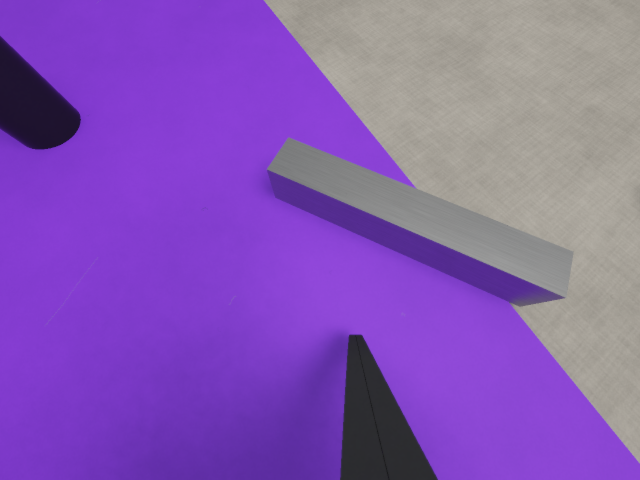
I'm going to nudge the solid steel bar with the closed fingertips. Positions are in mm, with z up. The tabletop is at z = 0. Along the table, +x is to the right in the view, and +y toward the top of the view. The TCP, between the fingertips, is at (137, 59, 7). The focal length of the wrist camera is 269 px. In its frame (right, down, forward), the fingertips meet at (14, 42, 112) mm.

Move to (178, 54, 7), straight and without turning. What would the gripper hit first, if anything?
Nothing

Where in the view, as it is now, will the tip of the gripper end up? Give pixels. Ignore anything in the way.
(455, 353)

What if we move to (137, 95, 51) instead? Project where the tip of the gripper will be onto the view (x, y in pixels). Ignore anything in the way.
(366, 217)

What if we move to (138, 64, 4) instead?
(356, 328)

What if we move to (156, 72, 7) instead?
(396, 308)

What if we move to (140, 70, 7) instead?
(359, 314)
